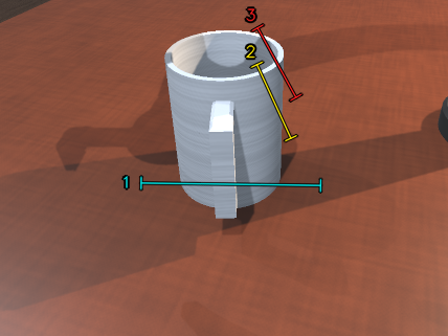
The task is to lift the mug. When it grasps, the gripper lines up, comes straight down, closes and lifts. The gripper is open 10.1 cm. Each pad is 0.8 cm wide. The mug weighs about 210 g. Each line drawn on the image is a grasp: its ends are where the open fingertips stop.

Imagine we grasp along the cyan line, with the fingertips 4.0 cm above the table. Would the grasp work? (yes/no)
yes
